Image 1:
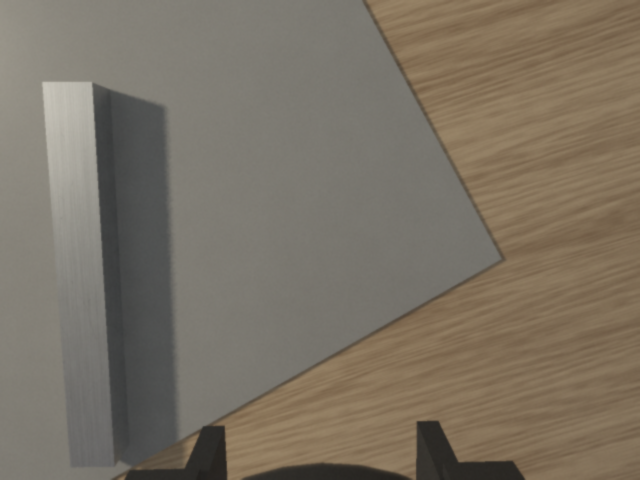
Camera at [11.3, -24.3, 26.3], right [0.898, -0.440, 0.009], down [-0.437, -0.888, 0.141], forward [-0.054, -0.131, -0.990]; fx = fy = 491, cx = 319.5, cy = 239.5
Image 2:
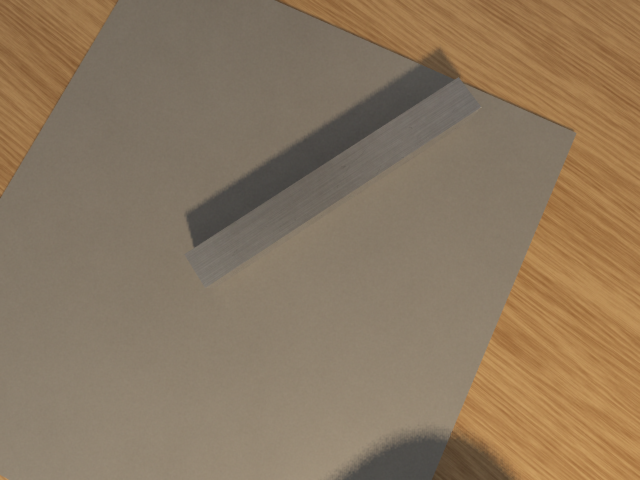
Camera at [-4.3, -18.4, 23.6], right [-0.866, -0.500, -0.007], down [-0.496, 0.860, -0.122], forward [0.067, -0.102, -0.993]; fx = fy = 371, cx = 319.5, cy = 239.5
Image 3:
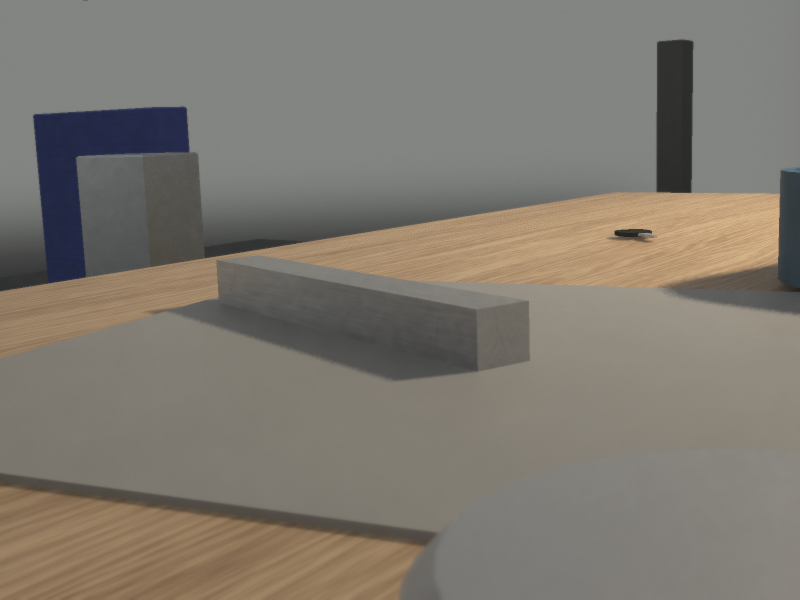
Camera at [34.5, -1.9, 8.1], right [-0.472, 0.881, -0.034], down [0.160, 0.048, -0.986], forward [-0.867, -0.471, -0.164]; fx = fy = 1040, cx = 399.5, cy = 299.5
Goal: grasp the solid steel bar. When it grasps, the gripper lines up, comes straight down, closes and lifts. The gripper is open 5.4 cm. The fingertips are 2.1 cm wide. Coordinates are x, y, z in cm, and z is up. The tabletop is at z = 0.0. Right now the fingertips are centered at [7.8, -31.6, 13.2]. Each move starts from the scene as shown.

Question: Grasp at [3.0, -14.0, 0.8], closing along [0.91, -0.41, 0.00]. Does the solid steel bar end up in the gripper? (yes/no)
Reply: no

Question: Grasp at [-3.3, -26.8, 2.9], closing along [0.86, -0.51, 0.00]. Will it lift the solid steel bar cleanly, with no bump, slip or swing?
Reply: No.

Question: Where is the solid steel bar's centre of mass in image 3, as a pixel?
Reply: [347, 302]
